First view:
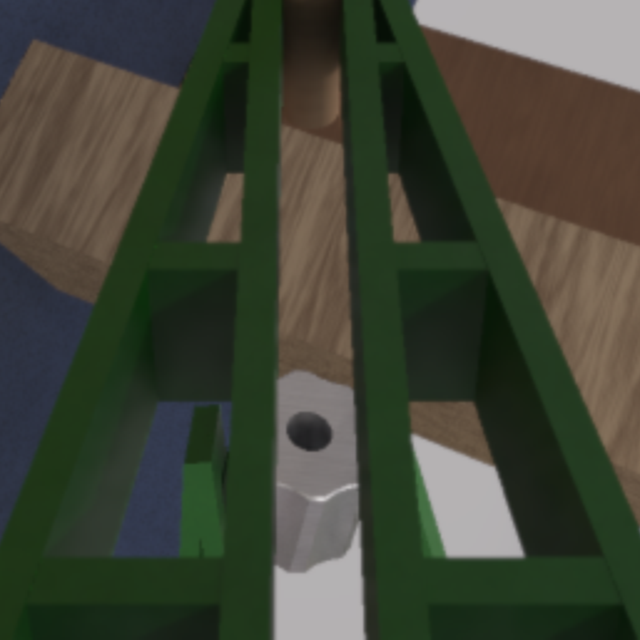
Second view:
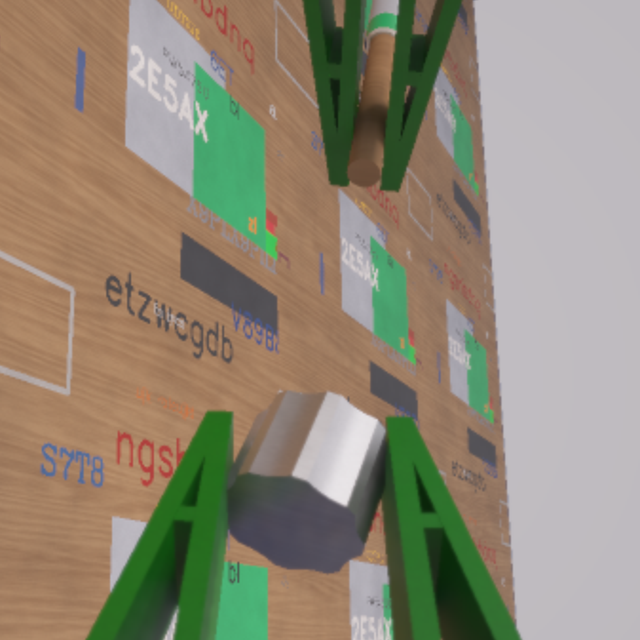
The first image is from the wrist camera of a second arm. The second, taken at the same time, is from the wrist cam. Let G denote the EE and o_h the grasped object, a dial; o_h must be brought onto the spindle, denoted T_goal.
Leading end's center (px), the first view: (309, 431)
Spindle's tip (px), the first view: (310, 110)
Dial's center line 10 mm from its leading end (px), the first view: (297, 475)
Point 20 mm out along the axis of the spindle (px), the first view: (309, 230)
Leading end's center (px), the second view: (324, 440)
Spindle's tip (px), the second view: (363, 173)
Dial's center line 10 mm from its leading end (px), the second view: (304, 488)
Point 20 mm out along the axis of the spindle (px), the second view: (353, 238)
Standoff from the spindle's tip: 65 mm
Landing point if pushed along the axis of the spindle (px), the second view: (363, 187)
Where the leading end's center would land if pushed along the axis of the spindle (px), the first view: (312, 91)

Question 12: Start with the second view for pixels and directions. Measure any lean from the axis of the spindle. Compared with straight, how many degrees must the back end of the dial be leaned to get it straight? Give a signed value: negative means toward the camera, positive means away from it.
+2°

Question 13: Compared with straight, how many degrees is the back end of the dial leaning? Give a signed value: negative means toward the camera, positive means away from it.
-2°

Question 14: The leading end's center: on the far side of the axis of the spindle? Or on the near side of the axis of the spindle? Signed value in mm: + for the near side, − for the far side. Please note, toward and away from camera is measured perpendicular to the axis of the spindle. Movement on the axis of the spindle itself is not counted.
-3

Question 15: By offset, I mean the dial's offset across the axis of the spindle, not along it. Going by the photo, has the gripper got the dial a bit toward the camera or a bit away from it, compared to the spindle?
A bit away from the camera, 3 mm.

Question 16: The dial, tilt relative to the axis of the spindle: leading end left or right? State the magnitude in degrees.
10° right

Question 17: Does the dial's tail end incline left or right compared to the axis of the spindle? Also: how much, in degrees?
10° left

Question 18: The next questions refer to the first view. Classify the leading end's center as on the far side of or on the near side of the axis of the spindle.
Far side

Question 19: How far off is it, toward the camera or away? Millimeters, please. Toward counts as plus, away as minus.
-3 mm
